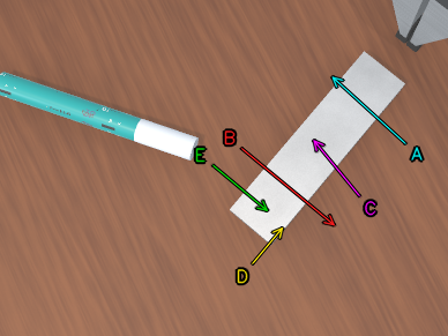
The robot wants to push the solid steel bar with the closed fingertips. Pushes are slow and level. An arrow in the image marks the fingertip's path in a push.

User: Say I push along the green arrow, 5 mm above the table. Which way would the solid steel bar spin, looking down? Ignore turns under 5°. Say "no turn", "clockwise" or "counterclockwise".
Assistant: counterclockwise
